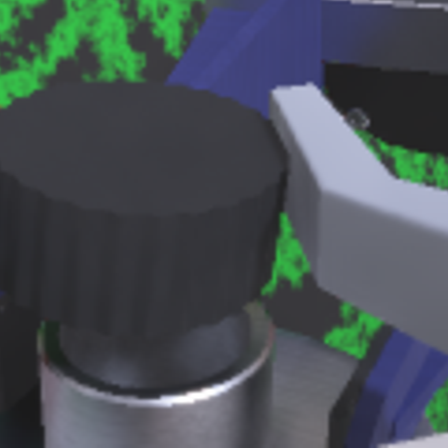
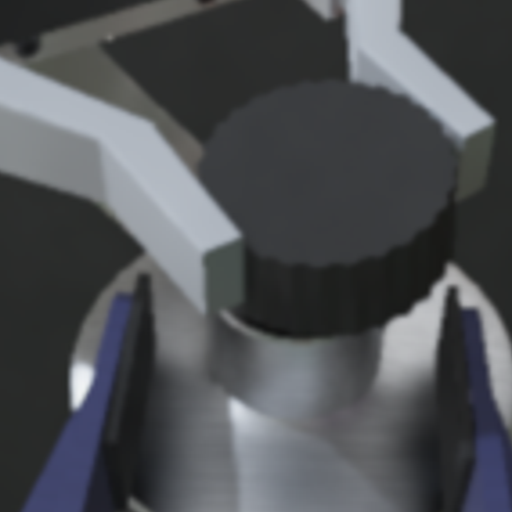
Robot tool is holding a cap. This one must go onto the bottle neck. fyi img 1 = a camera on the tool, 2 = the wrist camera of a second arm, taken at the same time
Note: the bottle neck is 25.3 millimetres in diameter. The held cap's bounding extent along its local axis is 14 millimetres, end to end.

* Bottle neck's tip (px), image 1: (155, 330)
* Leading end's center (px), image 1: (126, 252)
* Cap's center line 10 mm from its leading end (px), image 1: (134, 175)
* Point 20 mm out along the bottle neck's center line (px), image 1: (151, 178)
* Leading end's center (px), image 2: (332, 240)
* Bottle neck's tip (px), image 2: (298, 271)
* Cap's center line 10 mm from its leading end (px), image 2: (327, 189)
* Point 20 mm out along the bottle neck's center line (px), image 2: (302, 167)
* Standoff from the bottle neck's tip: 8.5 mm
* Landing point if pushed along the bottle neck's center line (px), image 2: (329, 281)
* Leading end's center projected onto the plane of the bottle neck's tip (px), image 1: (128, 313)

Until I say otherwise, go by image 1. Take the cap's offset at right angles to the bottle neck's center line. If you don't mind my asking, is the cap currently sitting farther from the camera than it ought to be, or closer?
farther

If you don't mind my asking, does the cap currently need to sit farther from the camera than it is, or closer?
closer

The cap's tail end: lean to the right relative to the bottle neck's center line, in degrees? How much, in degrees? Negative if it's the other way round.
6

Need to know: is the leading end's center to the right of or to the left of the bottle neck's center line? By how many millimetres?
2.8 mm left

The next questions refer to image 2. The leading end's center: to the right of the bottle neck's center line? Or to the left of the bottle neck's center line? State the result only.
Right

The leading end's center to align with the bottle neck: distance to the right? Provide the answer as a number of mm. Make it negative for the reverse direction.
-4.3
